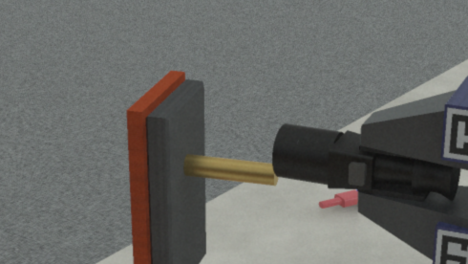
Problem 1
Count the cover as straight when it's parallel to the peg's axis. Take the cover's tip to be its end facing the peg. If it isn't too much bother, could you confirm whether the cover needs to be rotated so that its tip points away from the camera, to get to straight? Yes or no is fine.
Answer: No
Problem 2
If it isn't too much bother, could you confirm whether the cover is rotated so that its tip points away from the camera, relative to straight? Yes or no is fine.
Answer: Yes
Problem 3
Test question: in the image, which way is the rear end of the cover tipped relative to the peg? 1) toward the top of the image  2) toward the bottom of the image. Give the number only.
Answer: 2
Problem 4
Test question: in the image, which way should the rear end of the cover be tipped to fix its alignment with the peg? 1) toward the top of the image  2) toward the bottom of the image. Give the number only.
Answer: 1
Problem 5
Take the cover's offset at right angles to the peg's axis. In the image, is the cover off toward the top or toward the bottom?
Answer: Top
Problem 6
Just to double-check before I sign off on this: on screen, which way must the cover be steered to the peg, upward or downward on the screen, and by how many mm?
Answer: Downward, 8.0 mm
